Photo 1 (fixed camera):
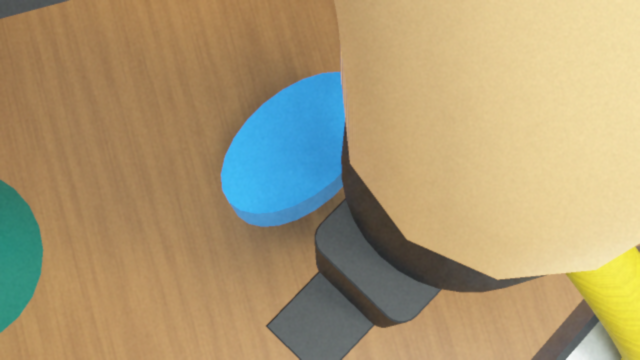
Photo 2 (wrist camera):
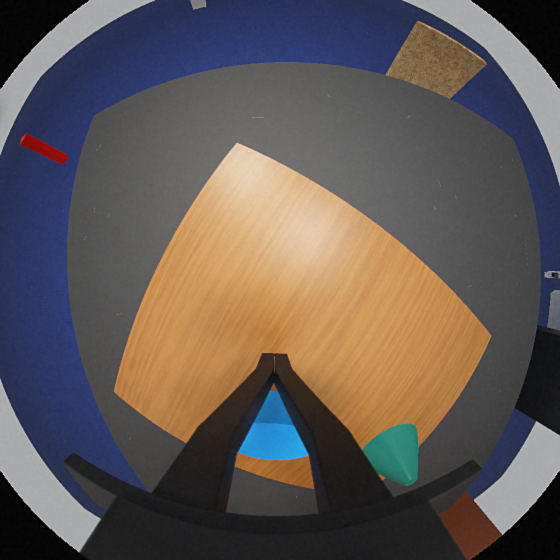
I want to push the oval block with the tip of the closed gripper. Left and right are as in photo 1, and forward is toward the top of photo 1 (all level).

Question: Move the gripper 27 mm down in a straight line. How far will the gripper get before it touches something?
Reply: About 16 mm
